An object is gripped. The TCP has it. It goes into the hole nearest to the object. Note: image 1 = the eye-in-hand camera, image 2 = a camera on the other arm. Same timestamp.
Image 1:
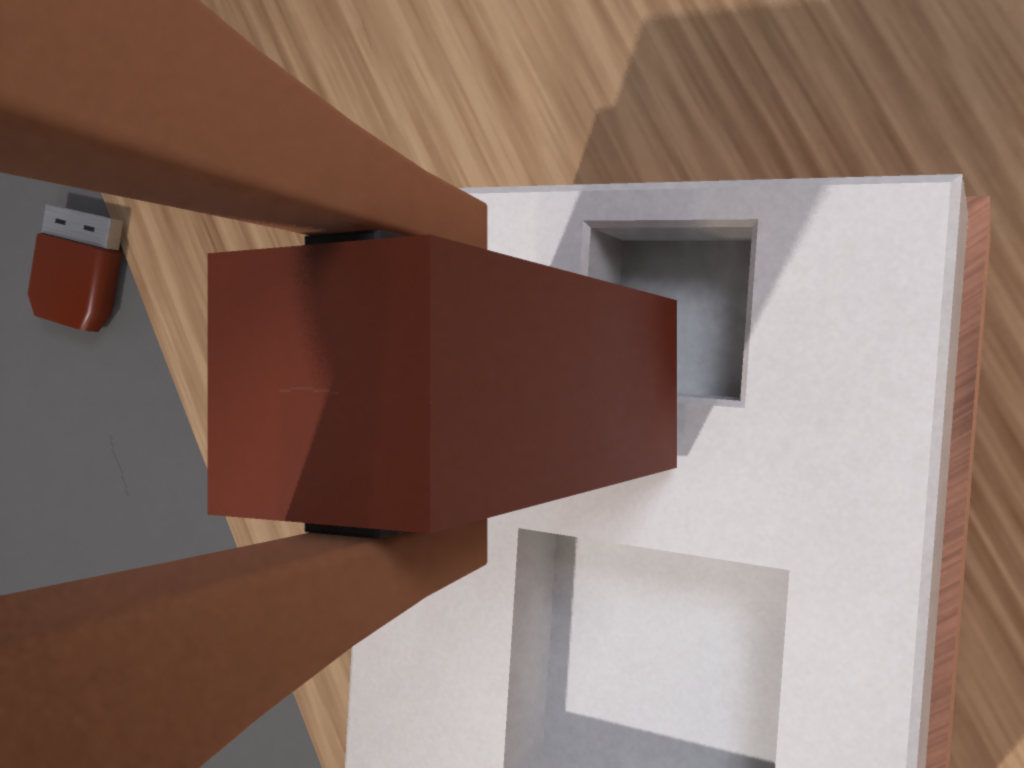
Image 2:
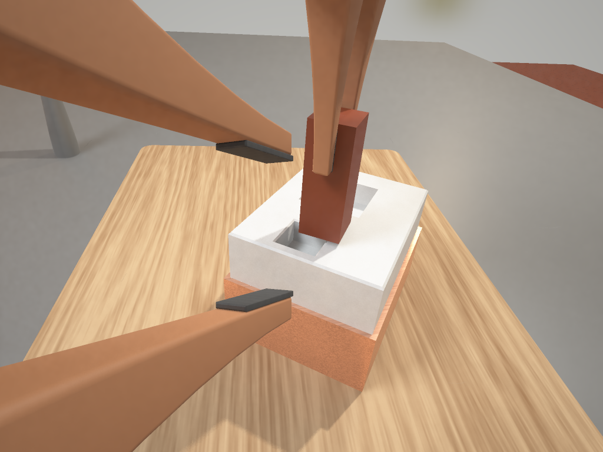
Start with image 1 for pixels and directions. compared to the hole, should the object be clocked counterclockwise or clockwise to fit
clockwise
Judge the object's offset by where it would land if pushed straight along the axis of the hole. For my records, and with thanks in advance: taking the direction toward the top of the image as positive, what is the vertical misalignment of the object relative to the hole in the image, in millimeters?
-11 mm
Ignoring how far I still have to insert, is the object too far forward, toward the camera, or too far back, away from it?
It's too far back.
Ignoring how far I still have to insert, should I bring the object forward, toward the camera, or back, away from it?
I should bring it forward.
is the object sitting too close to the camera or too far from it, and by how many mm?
too far from the camera, 7 mm
